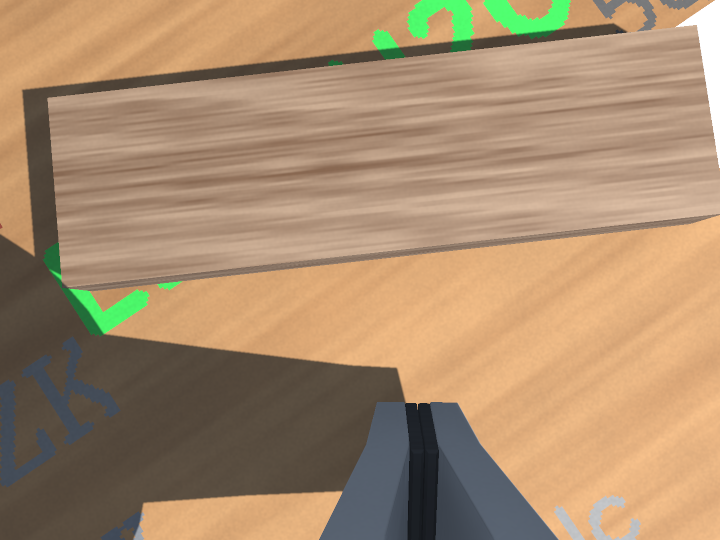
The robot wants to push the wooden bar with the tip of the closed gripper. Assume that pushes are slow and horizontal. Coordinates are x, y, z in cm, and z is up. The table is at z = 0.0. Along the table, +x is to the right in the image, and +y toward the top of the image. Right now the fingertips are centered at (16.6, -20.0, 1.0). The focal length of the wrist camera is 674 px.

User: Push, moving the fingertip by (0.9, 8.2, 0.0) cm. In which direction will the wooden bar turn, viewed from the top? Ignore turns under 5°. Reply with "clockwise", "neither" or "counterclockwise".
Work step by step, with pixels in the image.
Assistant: The push goes from (415, 456) to (456, 51).
In the image, it goes mostly up.
The center of mass is at (382, 163).
The push's line passes right of the center of mass.
Pushing up, right of the center of mass, turns it counterclockwise.
Answer: counterclockwise
